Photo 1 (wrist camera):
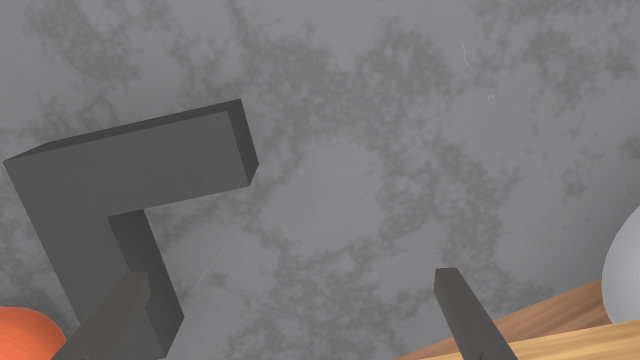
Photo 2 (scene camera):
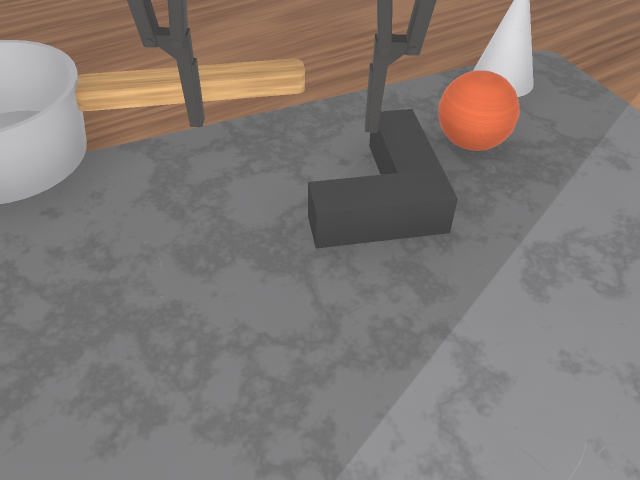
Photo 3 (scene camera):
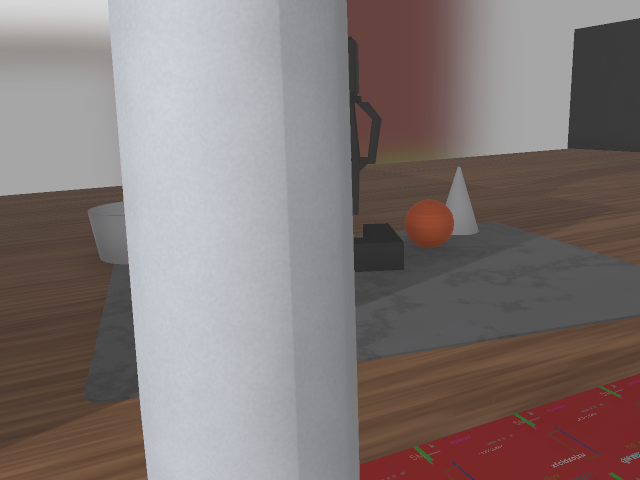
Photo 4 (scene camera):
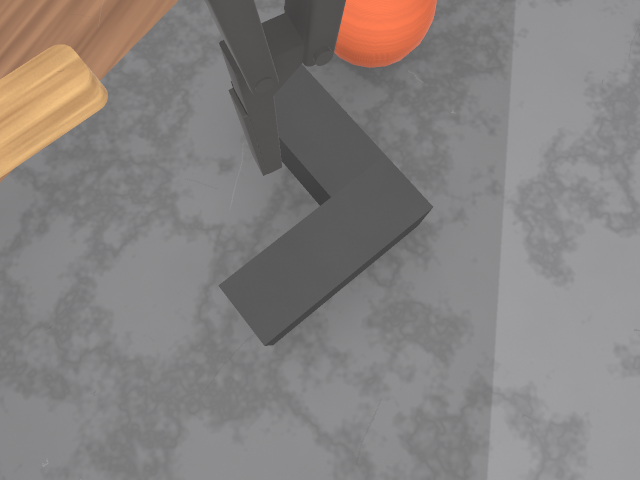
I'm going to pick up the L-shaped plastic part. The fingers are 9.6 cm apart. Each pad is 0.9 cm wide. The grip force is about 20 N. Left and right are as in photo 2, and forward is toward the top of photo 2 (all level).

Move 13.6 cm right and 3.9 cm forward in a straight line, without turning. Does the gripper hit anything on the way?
No
